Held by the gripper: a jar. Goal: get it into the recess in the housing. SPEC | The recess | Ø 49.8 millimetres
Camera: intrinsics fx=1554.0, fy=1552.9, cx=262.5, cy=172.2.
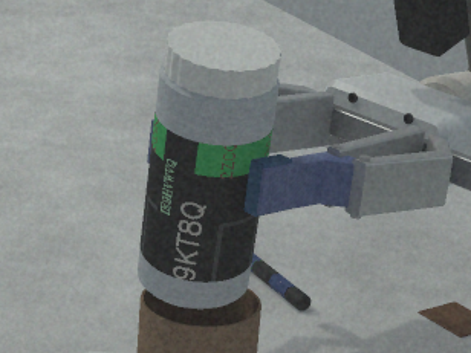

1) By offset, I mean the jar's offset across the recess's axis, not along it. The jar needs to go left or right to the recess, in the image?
Right

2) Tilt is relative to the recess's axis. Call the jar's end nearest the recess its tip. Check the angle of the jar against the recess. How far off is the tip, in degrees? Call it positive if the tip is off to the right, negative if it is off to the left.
-3°

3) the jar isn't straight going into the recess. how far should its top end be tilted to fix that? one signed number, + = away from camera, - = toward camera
+9°
